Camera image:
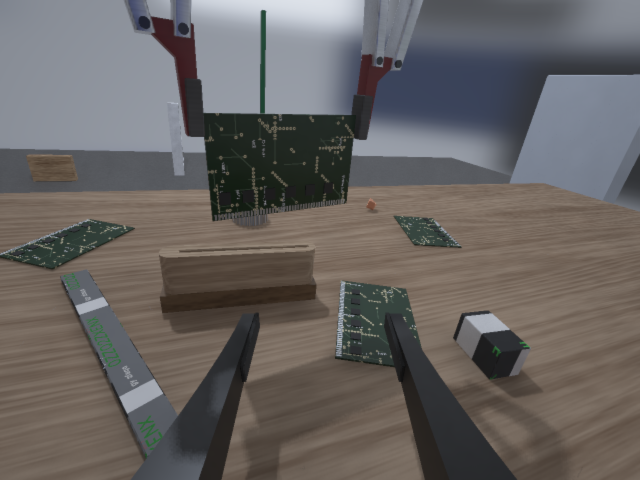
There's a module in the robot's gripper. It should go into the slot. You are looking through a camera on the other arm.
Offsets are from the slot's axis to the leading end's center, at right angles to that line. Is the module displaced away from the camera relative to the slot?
No
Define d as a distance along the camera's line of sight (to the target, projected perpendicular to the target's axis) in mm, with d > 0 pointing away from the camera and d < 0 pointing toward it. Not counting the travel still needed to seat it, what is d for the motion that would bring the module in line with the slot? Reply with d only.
22
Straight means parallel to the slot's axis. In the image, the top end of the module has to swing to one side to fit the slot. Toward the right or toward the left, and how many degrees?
Toward the right, 2°
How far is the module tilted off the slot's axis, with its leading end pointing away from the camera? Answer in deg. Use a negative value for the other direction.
2
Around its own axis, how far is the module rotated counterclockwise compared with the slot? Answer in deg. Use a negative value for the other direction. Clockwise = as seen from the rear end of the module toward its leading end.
13
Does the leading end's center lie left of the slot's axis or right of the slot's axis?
right
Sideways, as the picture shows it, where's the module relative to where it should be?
Too far right
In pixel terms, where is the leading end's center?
(285,211)
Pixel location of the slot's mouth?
(246,248)
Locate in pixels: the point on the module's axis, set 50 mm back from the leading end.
(287,133)
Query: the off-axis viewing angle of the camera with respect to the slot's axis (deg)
63°
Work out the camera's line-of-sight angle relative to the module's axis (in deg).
68°
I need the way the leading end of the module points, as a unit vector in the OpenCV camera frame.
[-0.07, 0.89, 0.46]
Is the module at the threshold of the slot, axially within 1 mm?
no
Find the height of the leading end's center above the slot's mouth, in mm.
40 mm
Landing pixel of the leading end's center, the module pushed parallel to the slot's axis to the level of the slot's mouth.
(283,262)
